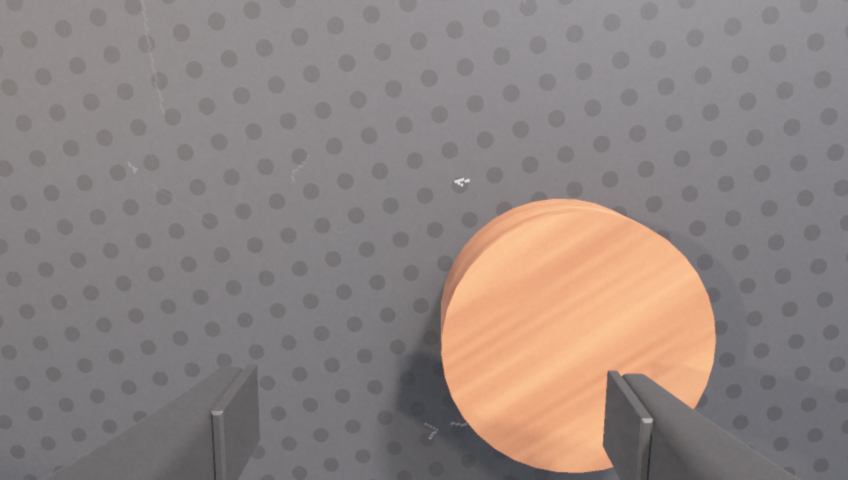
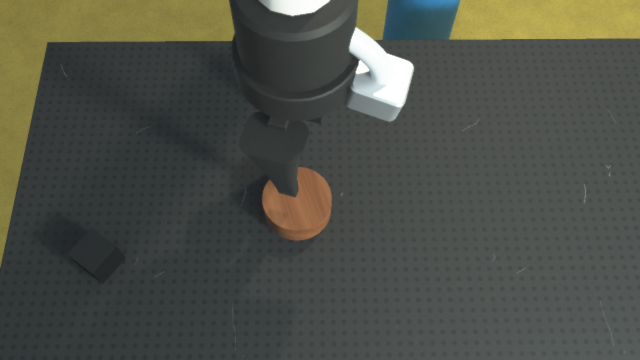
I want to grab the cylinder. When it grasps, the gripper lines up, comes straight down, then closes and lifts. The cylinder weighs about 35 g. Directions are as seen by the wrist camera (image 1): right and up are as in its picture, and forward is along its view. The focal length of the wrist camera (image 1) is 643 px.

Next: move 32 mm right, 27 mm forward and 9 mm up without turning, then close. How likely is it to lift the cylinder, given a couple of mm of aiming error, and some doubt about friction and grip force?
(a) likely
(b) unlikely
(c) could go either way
a

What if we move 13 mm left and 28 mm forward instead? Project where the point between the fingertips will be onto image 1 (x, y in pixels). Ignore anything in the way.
(370, 373)

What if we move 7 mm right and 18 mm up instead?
(468, 307)
